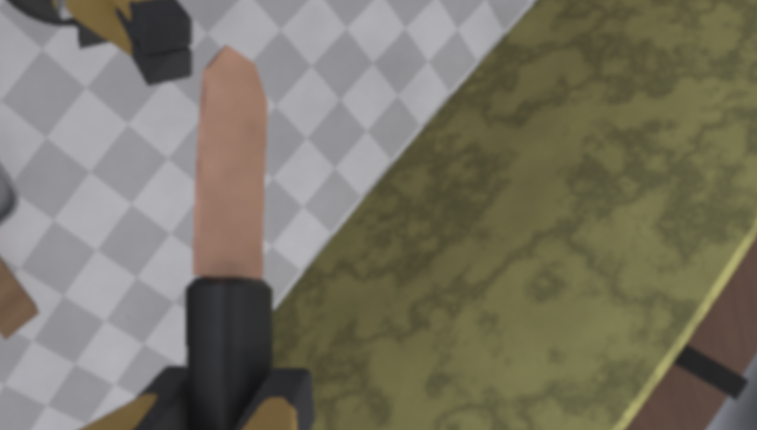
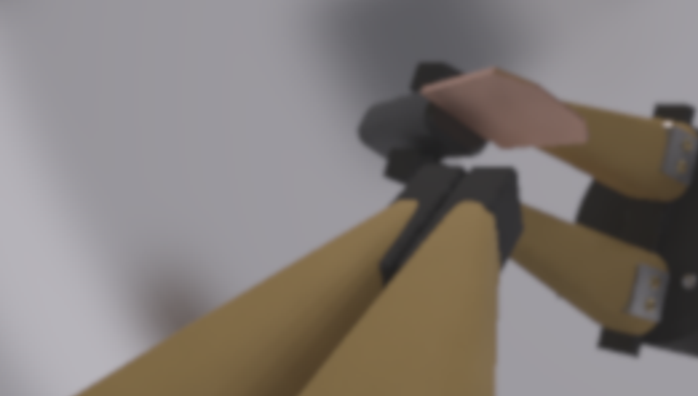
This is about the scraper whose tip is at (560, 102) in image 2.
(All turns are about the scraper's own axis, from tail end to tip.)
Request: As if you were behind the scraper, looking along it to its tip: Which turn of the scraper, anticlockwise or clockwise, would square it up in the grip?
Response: Clockwise
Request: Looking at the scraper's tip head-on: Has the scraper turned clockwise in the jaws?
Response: Yes
